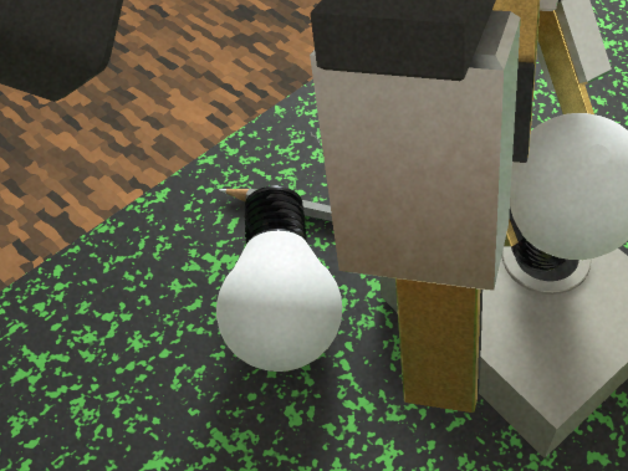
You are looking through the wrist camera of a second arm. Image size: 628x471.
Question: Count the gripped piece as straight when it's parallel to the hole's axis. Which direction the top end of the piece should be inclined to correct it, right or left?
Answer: It should be inclined to the left.
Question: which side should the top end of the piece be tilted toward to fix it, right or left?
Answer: left
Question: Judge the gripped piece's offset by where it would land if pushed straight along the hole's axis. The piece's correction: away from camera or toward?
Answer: Away from the camera.
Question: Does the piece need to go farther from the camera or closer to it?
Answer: Farther from the camera, by 2.7 mm.
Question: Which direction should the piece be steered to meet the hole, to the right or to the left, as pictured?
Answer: It should be steered to the right.
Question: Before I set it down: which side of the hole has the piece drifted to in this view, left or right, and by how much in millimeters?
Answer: Left, 4.0 millimeters
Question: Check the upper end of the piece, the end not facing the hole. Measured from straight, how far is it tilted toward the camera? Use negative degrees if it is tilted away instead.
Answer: 16°
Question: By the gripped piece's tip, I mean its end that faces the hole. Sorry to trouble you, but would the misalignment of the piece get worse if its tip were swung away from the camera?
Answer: Yes
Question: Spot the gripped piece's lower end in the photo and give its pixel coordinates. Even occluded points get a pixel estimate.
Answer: (539, 243)
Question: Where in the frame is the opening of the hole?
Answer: (546, 254)
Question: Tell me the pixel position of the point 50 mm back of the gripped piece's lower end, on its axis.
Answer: (572, 194)
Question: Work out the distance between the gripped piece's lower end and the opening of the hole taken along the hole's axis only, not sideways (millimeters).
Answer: 9.6 mm
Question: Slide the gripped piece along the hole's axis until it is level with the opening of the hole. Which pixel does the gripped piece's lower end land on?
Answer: (536, 257)
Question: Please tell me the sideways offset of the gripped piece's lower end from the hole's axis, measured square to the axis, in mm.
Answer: 4.8 mm
